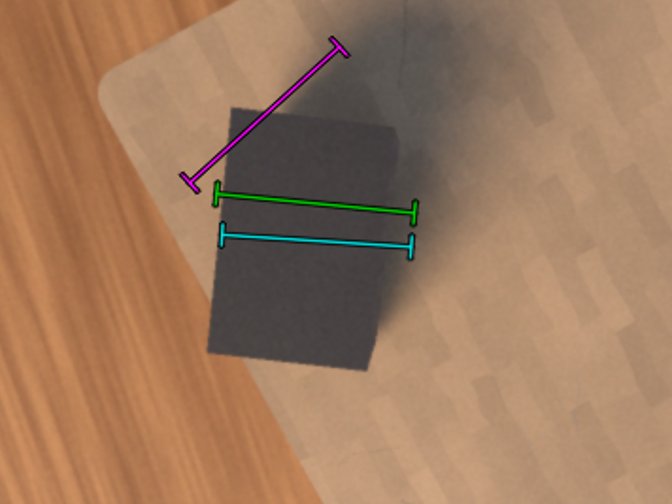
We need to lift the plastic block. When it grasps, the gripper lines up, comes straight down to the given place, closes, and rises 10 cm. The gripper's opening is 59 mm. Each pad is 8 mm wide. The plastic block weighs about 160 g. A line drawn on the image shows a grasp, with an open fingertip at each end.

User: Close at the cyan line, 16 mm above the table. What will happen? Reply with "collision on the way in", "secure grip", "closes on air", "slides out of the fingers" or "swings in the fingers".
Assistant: secure grip
